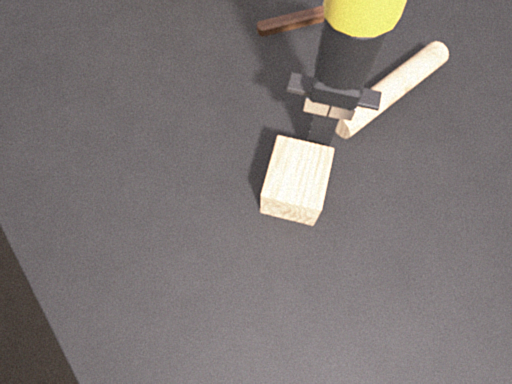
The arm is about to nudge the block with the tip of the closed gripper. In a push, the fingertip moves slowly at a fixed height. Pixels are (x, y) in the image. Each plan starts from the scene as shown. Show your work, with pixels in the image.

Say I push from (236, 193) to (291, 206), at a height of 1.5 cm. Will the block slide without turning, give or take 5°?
Center of mass: (295, 181)
Looking along the push, its line passes 2.6 cm right of the center of mass.
Pushing on the right turns it counterclockwise.
Answer: No

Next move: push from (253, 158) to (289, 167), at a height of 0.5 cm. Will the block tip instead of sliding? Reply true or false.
Center of mass: (295, 181)
The push is 0.5 cm up, and the edge of the base is 3.7 cm past the center of mass.
Tipping takes table friction over about 7.4, and most tables have less.
Answer: false

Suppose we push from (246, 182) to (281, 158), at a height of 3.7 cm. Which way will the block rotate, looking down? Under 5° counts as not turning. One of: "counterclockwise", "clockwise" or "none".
Center of mass: (295, 181)
Looking along the push, its line passes 3.0 cm left of the center of mass.
Pushing on the left turns it clockwise.
Answer: clockwise

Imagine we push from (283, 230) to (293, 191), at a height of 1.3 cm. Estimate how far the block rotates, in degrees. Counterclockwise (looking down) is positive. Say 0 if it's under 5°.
Center of mass: (295, 181)
The line of the push goes through the center of mass.
That leaves almost no lever to turn it.
Answer: 0

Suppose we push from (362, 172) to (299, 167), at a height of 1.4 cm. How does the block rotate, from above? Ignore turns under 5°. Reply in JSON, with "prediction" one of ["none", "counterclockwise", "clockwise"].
Center of mass: (295, 181)
Looking along the push, its line passes 2.5 cm right of the center of mass.
Pushing on the right turns it counterclockwise.
Answer: {"prediction": "counterclockwise"}
